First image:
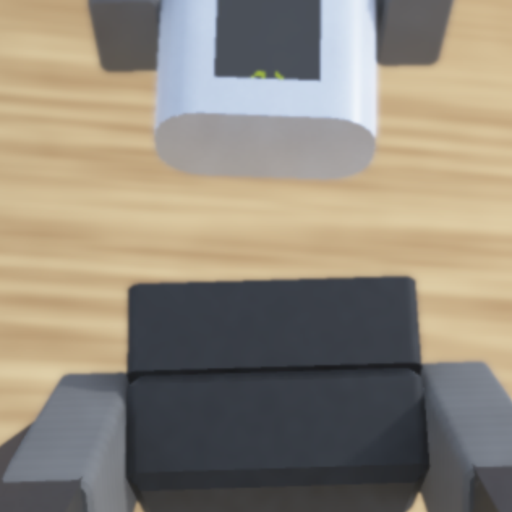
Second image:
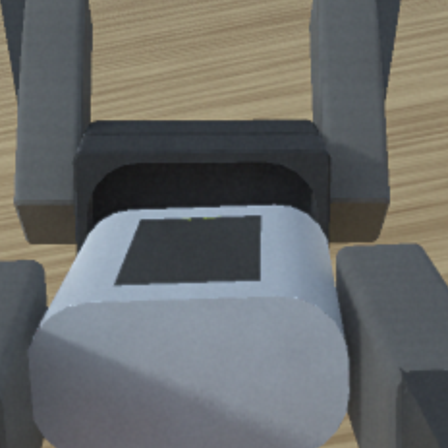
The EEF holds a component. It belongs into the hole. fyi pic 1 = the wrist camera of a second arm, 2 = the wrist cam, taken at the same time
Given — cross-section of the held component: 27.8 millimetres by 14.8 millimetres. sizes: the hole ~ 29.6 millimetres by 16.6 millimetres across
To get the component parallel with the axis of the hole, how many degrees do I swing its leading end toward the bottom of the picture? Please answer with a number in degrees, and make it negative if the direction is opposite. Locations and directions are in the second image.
-1.2
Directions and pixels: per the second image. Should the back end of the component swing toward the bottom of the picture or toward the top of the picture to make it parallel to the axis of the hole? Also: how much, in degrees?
down, 1.2°
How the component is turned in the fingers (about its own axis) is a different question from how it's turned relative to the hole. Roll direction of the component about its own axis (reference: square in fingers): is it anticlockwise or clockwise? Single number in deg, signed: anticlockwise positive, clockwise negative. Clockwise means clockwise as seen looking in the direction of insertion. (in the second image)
0.4
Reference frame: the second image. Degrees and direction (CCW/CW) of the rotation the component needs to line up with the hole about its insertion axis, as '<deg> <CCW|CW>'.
2.4 CW
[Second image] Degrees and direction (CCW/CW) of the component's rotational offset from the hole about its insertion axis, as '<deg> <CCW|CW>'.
2.4 CCW
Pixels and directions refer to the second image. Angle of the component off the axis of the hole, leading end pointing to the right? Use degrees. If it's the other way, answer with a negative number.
2.8
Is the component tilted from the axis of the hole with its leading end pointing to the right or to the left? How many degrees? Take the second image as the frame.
right, 2.8°
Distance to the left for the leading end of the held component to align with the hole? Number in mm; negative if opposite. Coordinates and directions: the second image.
0
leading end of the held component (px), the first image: (265, 148)
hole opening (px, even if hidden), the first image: (273, 313)
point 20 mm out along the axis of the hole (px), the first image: (268, 168)
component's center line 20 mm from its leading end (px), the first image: (268, 13)
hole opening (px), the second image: (202, 226)
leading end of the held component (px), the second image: (206, 272)
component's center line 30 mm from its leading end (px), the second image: (191, 357)
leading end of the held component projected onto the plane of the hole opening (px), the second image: (205, 223)
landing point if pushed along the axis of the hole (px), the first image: (270, 312)
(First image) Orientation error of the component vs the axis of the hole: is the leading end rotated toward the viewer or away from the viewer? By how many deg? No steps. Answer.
away, 1.2°
